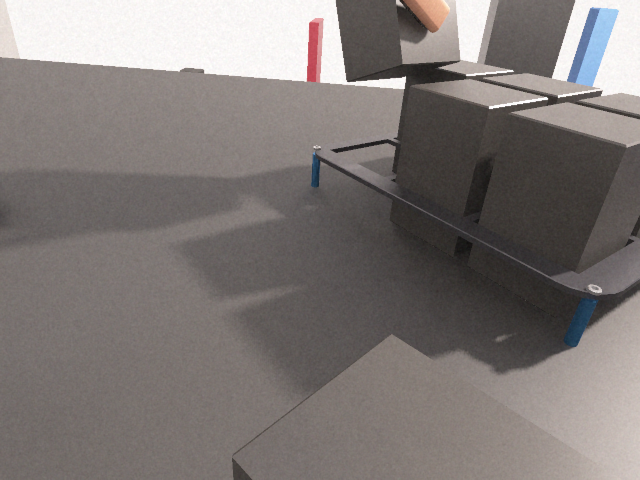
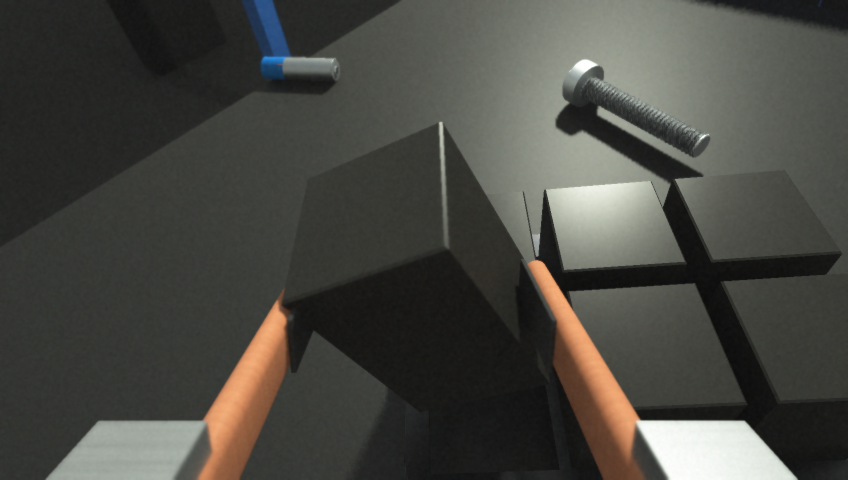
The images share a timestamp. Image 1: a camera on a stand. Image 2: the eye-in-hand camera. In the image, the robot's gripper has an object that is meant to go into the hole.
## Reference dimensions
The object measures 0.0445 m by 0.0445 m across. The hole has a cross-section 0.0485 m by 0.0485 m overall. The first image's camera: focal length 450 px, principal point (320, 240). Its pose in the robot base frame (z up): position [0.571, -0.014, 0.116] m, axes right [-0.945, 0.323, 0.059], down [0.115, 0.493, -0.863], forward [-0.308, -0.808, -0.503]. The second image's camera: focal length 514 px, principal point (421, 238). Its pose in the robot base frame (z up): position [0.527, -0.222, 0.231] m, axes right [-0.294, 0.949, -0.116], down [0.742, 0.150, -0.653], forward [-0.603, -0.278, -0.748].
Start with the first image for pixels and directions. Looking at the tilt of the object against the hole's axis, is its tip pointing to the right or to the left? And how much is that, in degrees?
right, 15 degrees

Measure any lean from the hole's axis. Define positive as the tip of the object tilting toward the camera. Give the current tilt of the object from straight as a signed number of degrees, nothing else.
15

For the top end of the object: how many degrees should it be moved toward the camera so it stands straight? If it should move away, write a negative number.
+15°

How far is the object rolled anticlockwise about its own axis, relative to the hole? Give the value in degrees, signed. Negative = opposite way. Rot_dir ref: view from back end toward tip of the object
0

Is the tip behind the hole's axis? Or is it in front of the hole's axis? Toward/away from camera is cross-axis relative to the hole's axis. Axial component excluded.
behind

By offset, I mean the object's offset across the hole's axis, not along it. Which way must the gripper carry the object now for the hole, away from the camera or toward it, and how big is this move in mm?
Toward the camera, 6 mm.
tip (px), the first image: (402, 72)
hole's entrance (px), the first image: (386, 156)
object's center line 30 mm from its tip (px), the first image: (395, 14)
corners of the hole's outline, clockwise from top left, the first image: (329, 149), (387, 138), (444, 162), (384, 177)
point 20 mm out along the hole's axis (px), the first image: (390, 122)
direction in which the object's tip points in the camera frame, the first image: [0.16, 0.96, 0.22]
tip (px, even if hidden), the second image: (477, 338)
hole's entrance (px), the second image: (488, 409)
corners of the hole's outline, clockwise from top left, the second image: (428, 358), (540, 352), (559, 469), (429, 474)
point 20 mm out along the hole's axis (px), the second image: (487, 387)
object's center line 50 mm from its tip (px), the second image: (408, 257)
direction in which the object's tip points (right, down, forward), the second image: [0.46, 0.58, 0.67]
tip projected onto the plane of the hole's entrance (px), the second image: (481, 395)
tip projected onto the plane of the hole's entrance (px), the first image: (390, 153)

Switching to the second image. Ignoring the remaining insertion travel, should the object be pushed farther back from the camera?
No.

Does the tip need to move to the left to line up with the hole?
no

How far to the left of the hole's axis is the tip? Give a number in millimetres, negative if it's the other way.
3
